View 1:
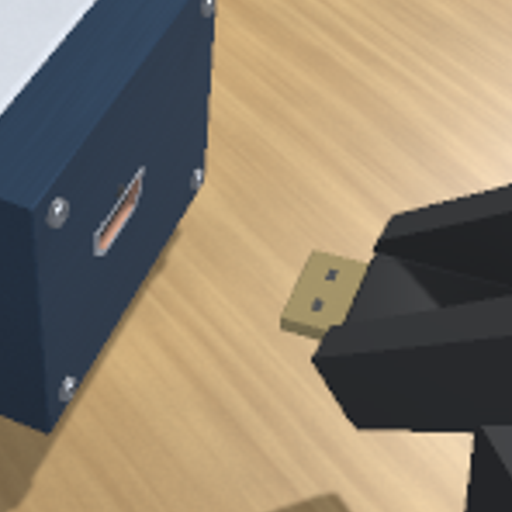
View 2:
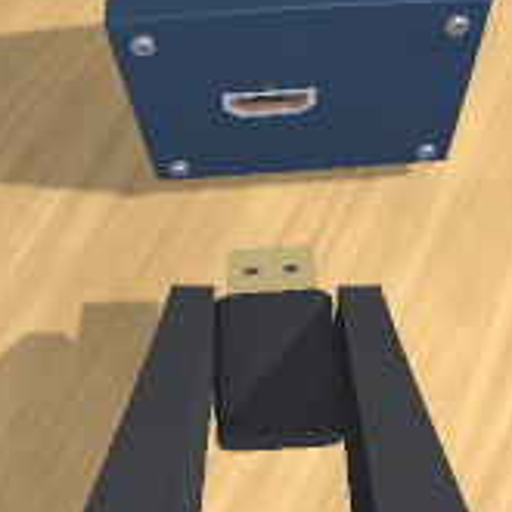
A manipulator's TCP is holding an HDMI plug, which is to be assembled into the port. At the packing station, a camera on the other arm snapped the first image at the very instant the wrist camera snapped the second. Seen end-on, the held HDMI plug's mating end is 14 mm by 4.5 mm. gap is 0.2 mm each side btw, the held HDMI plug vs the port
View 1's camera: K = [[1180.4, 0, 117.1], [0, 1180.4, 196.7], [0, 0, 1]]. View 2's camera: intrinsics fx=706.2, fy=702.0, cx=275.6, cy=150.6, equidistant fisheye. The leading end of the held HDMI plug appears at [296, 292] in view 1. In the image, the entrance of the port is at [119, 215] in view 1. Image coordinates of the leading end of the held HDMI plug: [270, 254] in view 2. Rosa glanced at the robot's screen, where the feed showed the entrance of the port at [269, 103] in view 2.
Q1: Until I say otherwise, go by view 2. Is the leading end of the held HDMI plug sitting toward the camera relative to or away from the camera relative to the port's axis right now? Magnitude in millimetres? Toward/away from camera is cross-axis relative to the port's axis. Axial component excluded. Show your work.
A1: View 2: tip at [270, 254], port at [269, 103]
View 1: tip at [296, 292], port at [119, 215]
Let g be the gap along the axis, d the offset away from view 2's camera, and s the offset to the right in view 2
s ≈ -1.5 mm
In view 2 it looks 24.5 mm out along the axis: 0.8 g + 0.6 d = 24.5
In view 1 it looks 2.4 mm across the axis (down is positive): 0.67 d - 0.74 s = 2.4
Solving: g = 29.2 mm, d = 1.9 mm
Final answer: Away, 1.9 mm

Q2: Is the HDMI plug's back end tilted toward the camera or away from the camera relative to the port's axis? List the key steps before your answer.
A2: If it were straight, the HDMI plug would be seen about 66° from end-on
It's seen about 59° from end-on
Its back end leans 66 - 59 = 7° toward the camera, so its tip points away from the camera
Final answer: Toward

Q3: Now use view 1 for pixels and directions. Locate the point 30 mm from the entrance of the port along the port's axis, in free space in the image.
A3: [306, 279]

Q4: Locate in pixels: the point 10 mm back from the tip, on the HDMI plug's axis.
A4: [363, 310]

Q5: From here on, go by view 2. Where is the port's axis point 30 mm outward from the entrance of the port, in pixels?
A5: [280, 253]

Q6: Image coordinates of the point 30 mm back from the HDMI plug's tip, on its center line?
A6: [279, 431]

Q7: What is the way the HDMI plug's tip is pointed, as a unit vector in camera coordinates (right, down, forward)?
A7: [-0.05, -0.77, 0.63]

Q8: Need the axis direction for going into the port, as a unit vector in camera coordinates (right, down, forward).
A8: [-0.06, -0.84, 0.54]

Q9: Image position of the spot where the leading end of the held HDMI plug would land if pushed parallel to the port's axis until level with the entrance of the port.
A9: [261, 109]

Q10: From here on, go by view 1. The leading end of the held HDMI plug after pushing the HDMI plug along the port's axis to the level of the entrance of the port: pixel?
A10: [115, 230]
